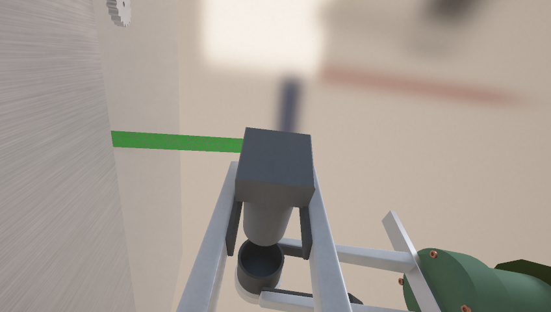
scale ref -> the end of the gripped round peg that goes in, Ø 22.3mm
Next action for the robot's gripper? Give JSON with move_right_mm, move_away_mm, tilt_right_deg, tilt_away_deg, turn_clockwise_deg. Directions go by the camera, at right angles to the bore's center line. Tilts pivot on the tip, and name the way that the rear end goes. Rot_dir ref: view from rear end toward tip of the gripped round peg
{"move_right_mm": 0.8, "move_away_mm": -1.8, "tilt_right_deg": -1, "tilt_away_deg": 12, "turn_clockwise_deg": 0}
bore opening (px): (261, 255)
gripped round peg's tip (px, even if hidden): (264, 226)
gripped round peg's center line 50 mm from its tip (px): (275, 165)
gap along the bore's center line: 24.7 mm
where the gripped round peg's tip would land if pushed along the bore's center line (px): (260, 252)
